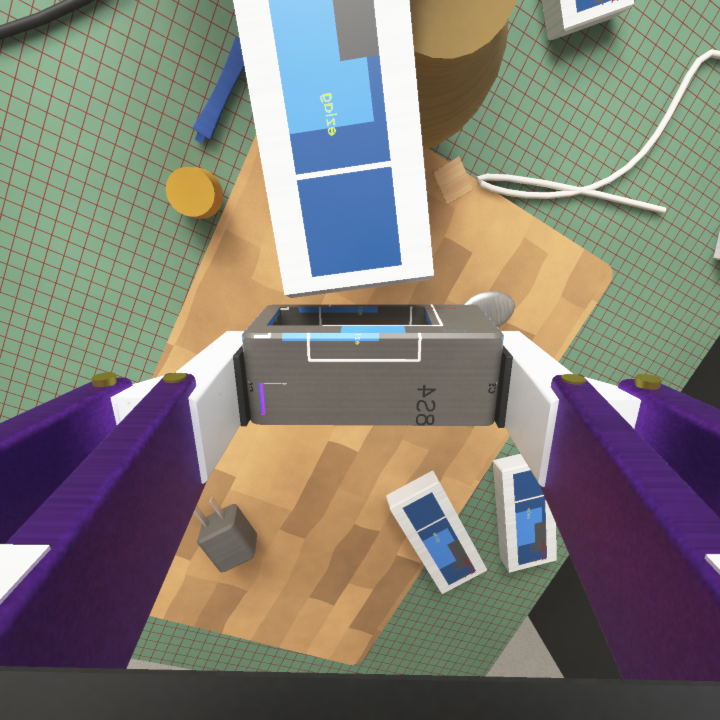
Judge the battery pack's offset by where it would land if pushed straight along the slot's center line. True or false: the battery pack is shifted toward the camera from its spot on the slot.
False

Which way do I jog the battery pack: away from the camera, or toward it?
toward

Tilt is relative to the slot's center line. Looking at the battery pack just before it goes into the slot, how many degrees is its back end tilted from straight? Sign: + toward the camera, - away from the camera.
-7°

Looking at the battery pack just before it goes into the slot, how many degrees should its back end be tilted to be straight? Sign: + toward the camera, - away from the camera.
+7°

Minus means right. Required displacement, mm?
2.8 mm

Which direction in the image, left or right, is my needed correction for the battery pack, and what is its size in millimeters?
Left, 2.8 mm

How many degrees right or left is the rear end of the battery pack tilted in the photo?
7° left.
